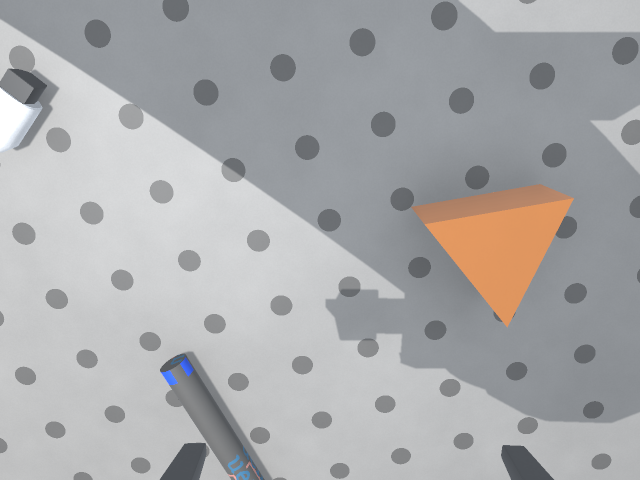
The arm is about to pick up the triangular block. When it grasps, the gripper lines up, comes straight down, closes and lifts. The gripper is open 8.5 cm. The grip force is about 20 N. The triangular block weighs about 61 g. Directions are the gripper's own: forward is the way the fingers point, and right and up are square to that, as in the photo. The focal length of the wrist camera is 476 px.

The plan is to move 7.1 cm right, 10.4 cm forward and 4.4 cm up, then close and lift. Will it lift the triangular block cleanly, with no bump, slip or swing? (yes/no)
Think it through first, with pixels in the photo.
Open fingertips: [401, 214] and [582, 215]
Their height above the table: 2.5 cm
Way in: clear.
The fingers overlap it by 1.0 cm from their tips.
Width at the pads: 6.2 cm
Once gripped, the pads press on it about 10° from head-on.
Weight: about 61 g
Center of mass: [489, 240], 1.8 cm horizontally from the middle of where it's gripped
The pads can hold that.
Answer: yes

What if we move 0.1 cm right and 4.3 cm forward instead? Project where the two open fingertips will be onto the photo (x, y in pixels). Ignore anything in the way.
[235, 365] and [462, 367]

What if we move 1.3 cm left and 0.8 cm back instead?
[152, 467] and [464, 470]
